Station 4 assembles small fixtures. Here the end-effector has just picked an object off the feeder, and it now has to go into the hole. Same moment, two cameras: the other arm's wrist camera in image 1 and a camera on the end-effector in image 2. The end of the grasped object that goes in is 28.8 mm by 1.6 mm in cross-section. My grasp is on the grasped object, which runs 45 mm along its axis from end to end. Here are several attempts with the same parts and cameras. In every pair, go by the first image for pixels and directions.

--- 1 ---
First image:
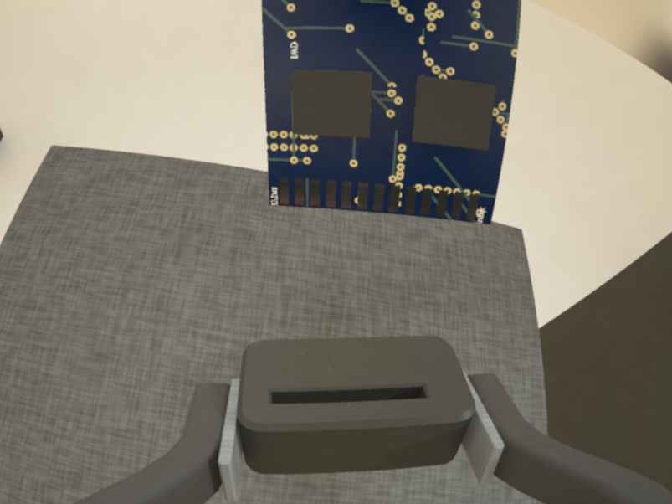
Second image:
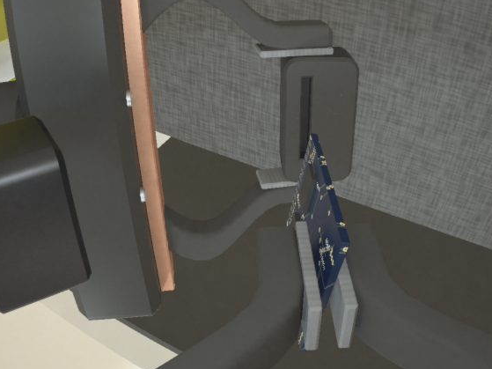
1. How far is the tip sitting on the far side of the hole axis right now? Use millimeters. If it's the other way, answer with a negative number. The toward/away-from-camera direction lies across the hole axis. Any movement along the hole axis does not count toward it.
-5.6
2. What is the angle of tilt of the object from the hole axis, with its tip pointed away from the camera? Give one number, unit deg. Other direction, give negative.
0
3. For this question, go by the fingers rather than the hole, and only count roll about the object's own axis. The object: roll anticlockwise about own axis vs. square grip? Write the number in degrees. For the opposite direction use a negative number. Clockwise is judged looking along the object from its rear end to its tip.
-12

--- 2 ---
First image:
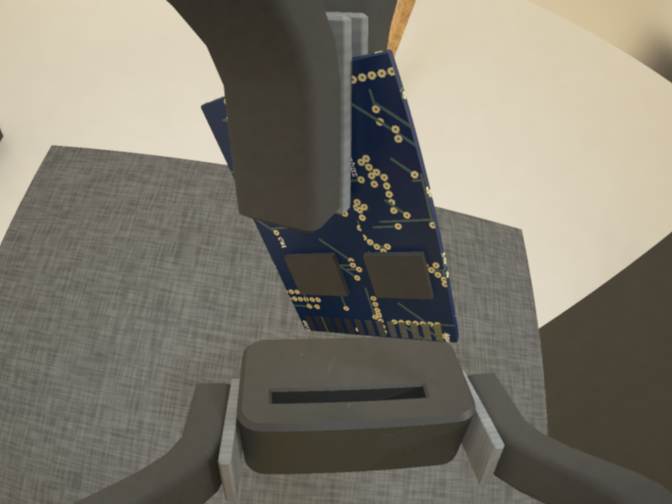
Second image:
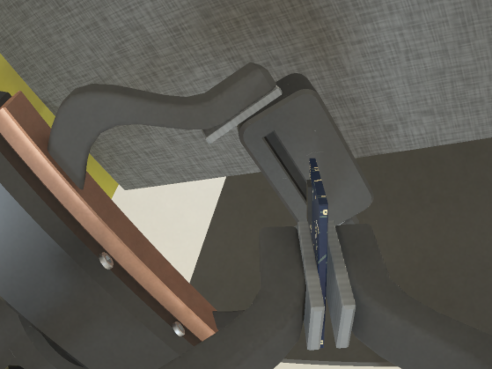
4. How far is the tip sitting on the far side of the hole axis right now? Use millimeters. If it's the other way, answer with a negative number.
+1.1
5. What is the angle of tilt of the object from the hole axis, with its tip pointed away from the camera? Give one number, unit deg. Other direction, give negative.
+5
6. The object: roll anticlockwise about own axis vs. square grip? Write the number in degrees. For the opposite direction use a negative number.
0

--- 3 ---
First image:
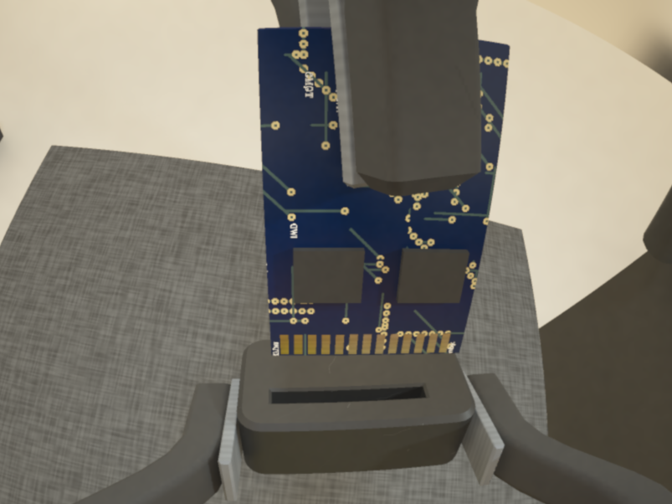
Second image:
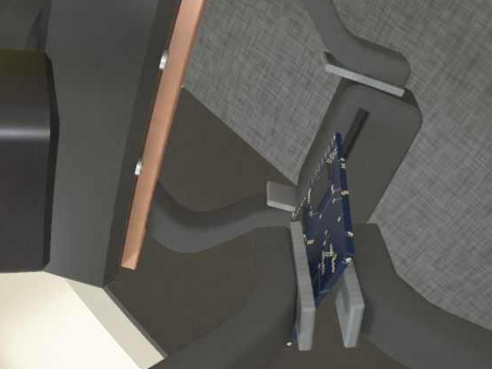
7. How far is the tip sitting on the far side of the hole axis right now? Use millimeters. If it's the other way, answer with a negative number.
-8.3
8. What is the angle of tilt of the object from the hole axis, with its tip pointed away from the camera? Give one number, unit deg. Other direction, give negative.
-3
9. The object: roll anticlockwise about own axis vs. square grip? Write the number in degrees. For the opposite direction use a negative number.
-21

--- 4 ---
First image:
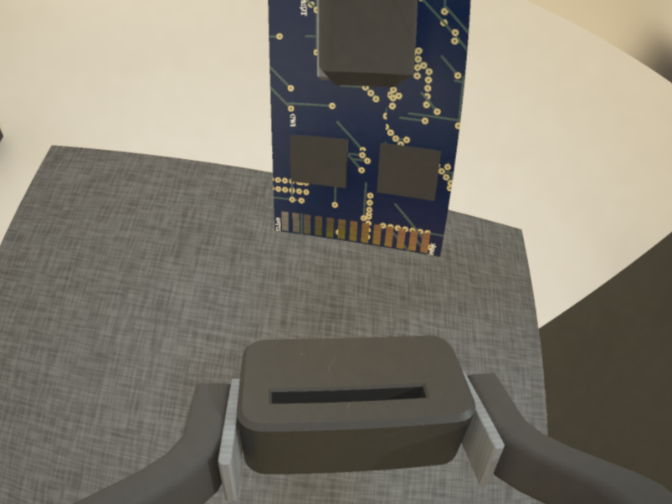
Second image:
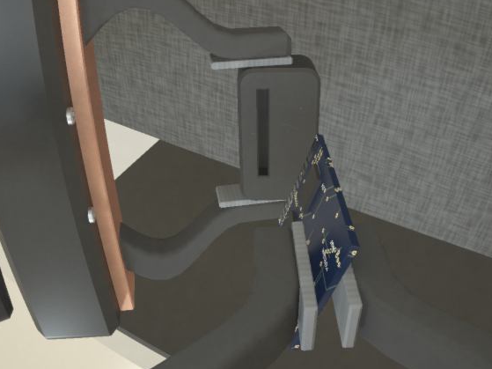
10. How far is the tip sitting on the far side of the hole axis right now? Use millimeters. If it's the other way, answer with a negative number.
+8.4
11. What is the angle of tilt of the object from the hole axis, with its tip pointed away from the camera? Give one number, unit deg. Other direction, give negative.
0
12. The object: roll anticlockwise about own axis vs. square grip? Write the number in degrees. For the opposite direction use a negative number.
-20

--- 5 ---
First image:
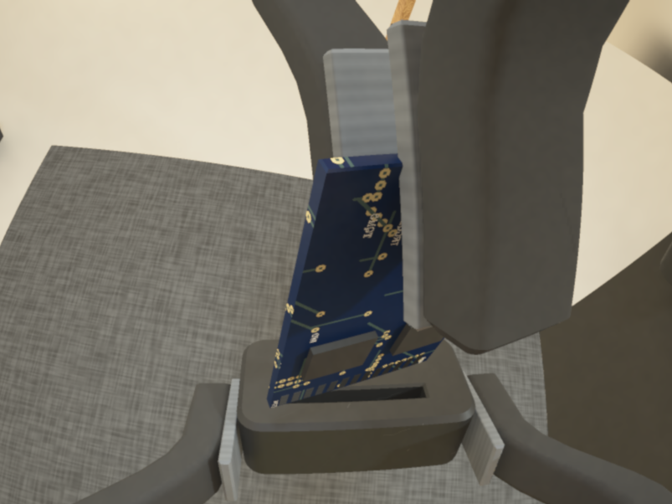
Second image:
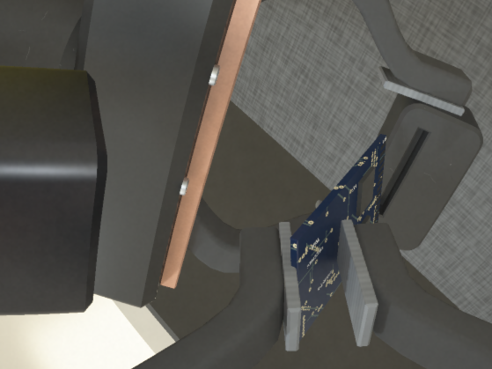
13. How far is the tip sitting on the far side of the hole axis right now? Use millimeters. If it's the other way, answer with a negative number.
-7.4
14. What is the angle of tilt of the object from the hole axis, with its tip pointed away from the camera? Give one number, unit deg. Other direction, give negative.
+17
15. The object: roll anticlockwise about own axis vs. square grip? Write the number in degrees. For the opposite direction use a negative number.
+3

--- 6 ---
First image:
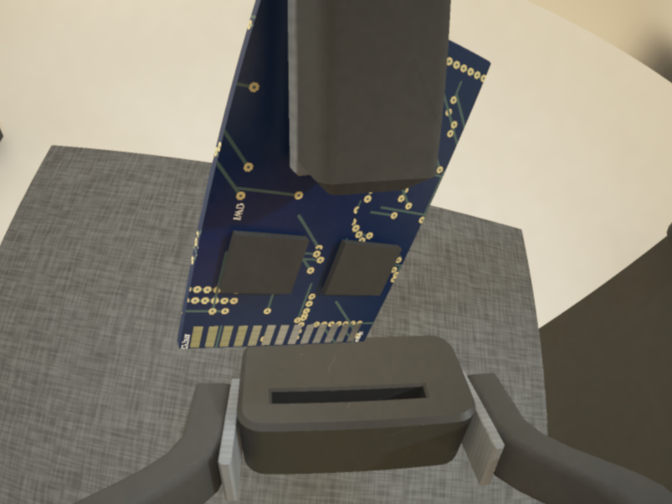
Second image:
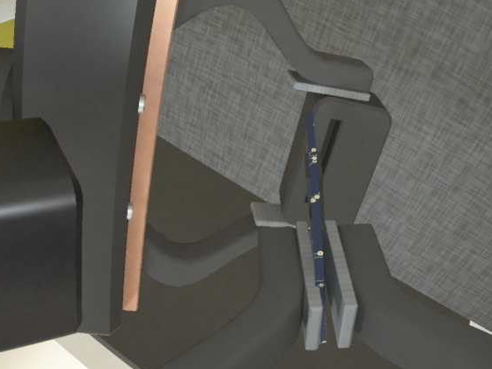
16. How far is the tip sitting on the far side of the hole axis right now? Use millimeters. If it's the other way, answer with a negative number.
-11.0
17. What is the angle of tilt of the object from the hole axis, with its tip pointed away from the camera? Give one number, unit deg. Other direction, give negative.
-2
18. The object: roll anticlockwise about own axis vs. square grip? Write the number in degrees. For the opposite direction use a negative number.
+8
